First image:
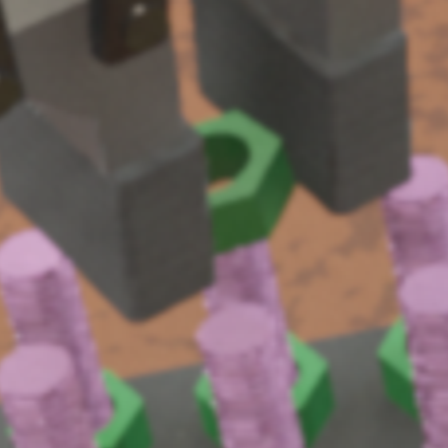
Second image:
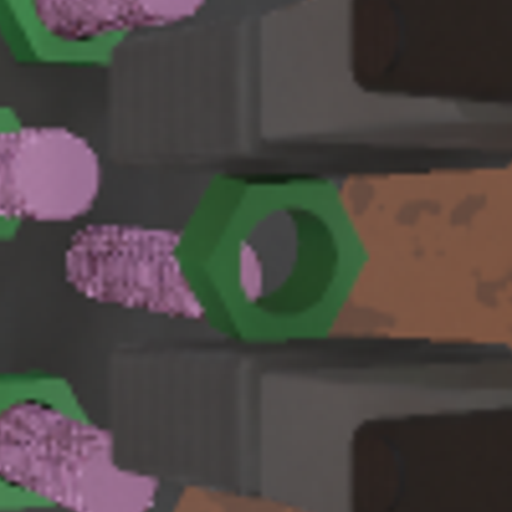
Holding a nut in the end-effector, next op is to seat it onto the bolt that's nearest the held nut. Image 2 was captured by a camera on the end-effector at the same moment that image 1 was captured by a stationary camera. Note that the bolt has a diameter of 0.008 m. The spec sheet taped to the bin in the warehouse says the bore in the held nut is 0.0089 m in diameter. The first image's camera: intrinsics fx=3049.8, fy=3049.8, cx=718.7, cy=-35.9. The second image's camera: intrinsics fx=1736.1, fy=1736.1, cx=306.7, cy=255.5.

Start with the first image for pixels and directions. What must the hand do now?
Swing the nut's tail end 6° to the right and 3° away from the viewer, pivoting on its leading end. Move the nut 1.7 mm to the left and 4.5 mm toward the viewer. Then guide it straight on.
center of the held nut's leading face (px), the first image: [226, 210]
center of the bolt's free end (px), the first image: [236, 328]
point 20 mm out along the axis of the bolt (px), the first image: [200, 176]
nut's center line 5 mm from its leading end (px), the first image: [213, 175]
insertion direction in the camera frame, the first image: [0.08, 0.81, 0.58]
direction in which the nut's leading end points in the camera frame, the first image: [0.17, 0.76, 0.63]
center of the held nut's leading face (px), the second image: [251, 248]
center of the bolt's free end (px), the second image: [225, 280]
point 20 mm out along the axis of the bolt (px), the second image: [334, 296]
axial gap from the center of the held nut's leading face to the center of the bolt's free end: 11.6 mm
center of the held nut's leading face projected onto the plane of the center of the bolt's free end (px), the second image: [193, 242]
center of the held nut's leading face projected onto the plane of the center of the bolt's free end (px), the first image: [246, 297]
